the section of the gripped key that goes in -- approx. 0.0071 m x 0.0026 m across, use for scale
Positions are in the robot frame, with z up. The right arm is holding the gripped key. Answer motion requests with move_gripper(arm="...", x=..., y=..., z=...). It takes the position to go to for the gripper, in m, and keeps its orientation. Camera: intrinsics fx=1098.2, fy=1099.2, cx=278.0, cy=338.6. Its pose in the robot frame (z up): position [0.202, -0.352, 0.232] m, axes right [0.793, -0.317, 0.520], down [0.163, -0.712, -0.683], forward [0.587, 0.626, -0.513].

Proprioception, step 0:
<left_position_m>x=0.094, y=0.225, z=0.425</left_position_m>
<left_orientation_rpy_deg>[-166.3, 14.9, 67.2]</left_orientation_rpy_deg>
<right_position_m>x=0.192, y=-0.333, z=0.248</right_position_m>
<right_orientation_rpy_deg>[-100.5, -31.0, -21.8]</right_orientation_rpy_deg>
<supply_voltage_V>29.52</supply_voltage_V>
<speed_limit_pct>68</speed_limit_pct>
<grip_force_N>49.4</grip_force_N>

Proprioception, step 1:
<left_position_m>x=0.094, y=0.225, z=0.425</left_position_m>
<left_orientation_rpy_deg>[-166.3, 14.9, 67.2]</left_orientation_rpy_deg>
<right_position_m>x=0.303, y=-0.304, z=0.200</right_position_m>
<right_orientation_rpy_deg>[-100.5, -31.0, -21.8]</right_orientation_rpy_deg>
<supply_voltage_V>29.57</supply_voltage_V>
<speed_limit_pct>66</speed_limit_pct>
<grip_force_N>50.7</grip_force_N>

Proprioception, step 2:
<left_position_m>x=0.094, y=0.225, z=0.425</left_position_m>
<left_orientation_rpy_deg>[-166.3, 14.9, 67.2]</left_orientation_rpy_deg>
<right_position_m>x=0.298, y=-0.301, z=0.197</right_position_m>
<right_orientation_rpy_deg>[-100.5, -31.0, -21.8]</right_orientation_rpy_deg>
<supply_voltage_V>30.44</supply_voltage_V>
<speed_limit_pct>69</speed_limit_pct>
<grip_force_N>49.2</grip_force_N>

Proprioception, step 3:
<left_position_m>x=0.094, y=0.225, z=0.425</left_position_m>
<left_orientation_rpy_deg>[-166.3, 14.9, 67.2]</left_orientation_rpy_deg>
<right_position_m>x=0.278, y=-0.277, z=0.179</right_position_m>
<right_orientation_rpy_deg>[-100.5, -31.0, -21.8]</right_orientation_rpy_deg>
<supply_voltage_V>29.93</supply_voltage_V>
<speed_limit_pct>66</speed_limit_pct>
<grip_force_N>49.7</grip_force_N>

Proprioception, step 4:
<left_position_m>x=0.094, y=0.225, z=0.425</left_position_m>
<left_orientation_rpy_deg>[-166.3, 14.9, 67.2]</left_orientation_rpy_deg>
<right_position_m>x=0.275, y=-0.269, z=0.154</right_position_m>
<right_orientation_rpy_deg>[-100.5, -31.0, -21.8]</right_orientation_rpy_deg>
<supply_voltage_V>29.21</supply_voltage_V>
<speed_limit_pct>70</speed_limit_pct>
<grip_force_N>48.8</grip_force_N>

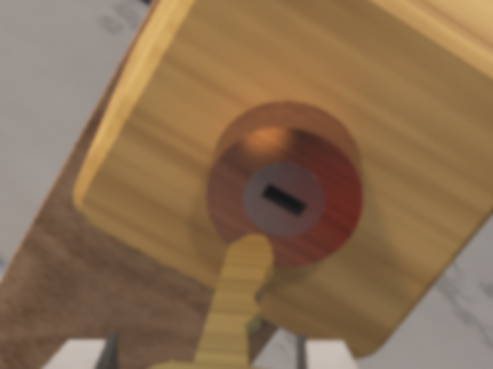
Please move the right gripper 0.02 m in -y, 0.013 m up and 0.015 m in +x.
move_gripper(arm="right", x=0.290, y=-0.289, z=0.167)

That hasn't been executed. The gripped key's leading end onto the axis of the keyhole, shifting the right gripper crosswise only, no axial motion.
move_gripper(arm="right", x=0.278, y=-0.270, z=0.155)
